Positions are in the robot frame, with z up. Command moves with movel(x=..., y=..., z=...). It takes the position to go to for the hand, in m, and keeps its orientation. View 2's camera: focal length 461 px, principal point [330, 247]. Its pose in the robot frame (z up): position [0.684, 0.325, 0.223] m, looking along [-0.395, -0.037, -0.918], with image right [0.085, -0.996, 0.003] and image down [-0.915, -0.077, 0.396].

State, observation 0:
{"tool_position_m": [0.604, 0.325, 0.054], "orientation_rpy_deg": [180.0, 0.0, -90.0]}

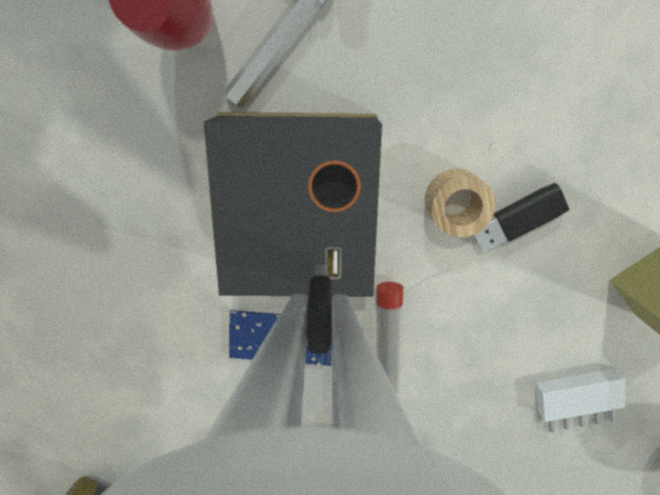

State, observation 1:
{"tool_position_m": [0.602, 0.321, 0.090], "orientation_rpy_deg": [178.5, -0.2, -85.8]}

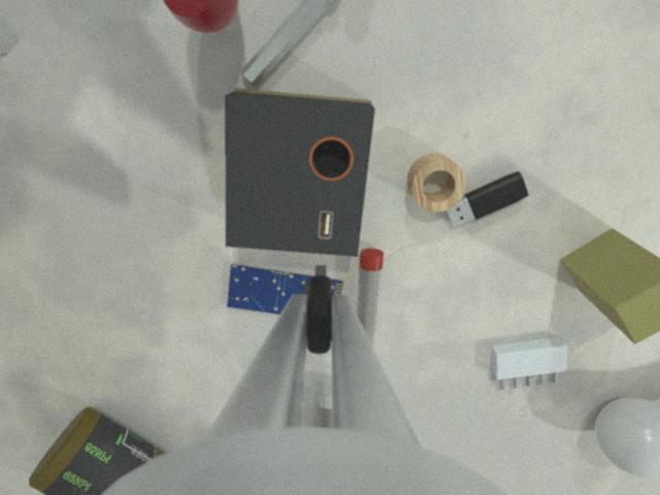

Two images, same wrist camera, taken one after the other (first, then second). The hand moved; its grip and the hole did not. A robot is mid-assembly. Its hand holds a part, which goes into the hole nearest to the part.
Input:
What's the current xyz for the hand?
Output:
[0.602, 0.321, 0.090]
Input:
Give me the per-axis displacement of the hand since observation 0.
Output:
[-0.002, -0.004, 0.036]
